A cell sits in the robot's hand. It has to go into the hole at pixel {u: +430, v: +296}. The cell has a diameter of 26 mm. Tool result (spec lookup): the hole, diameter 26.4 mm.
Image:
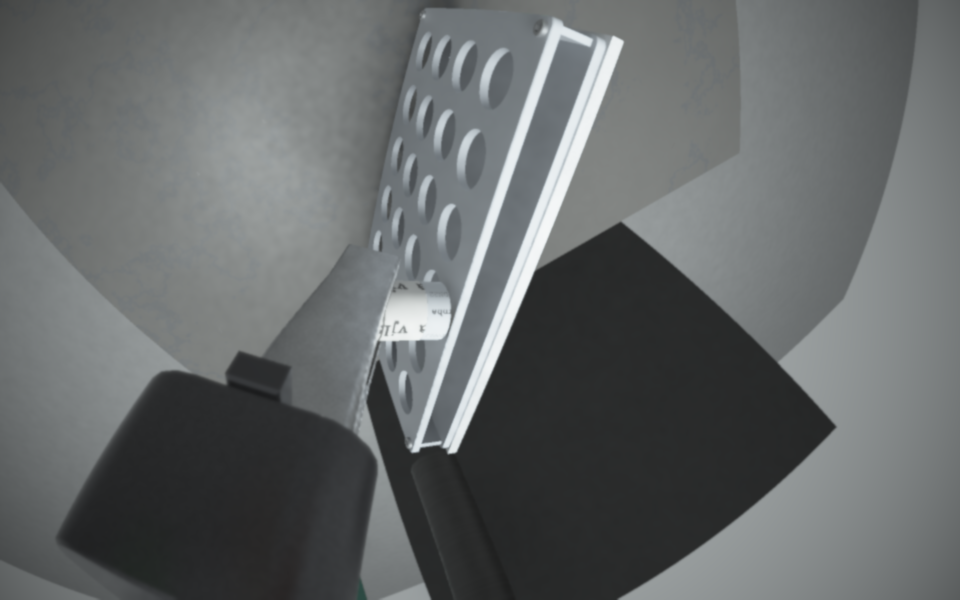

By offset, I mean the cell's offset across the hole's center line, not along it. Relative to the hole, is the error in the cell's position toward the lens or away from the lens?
Toward the lens

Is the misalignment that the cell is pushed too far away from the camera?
No

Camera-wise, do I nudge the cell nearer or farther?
farther

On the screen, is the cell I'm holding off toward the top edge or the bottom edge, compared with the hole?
bottom

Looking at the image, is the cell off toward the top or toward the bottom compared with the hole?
It's off toward the bottom of the image.

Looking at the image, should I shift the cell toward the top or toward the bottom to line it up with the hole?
Shift it toward the top of the image.
